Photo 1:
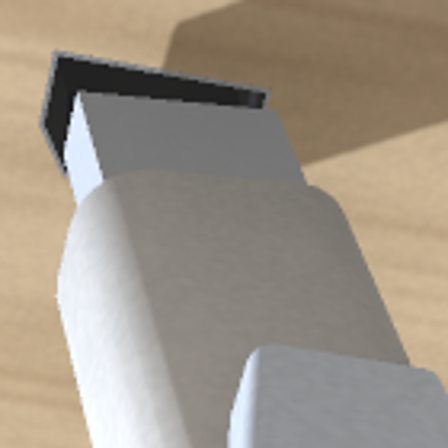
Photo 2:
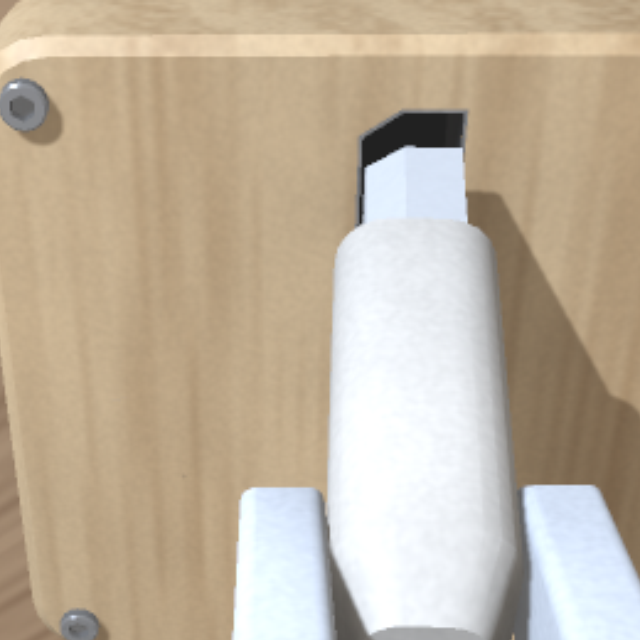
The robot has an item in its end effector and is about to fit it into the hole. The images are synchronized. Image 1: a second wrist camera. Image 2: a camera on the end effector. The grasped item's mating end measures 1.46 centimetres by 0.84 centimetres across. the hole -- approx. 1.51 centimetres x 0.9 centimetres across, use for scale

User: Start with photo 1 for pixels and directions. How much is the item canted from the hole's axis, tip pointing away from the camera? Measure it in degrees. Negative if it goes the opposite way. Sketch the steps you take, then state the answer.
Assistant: Tip at (164, 151)
20 mm back along its center line: (220, 318)
If it were straight, that would be at (174, 304)
The difference has a component of 20.4 px farther from the camera
At about 13.25 px/mm, that's 20.4 / 13.25 = 1.5 mm
Its tail end leans asin(1.5 / 20) = 4° that way, so its tip points closer to the camera
=> -4
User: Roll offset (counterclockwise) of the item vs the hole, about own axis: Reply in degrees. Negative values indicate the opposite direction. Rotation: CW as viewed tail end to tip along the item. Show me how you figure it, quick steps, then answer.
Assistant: Across its tip, its midline runs from (65, 142) to (260, 160)
Matched to the hole, that would run from (65, 142) to (260, 160)
So it's rolled about 0°
=> 0
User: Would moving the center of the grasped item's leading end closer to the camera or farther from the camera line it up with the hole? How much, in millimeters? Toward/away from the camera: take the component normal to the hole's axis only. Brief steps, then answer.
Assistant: Photo 1: tip at (164, 151), hole at (149, 130)
Photo 2: tip at (408, 215), hole at (408, 192)
Let g be the gap along the axis, d the offset away from photo 1's camera, and s the offset to the right in photo 1
s ≈ 1.0 mm
In photo 1 it looks 1.5 mm out along the axis: 0.47 g + 0.88 d - 0.01 s = 1.5
In photo 2 it looks -0.3 mm across the axis (right is positive): -1.0 d + 0.09 s = -0.3
Solving: g = 2.5 mm, d = 0.4 mm
=> 0.4 mm closer
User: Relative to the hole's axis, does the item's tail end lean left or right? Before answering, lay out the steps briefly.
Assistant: Tip at (164, 151)
20 mm back along its center line: (220, 318)
If it were straight, that would be at (174, 304)
The difference has a component of 45.0 px right
At about 15.69 px/mm, that's 45.0 / 15.69 = 2.9 mm
Its tail end leans asin(2.9 / 20) = 8° that way, so its tip points left
=> Right
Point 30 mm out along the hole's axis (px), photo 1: (162, 367)
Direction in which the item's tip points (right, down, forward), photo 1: [-0.14, -0.70, 0.70]
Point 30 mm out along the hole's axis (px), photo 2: (432, 363)
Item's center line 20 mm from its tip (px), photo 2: (412, 358)
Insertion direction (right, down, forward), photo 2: [0.03, -0.64, 0.76]
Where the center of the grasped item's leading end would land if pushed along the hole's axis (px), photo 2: (407, 202)
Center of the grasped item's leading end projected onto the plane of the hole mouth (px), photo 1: (162, 134)
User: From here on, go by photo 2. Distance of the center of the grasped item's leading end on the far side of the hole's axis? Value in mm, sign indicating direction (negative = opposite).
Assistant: 1.0
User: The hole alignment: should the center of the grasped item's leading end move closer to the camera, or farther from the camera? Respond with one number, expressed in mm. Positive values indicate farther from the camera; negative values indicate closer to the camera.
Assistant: -1.0
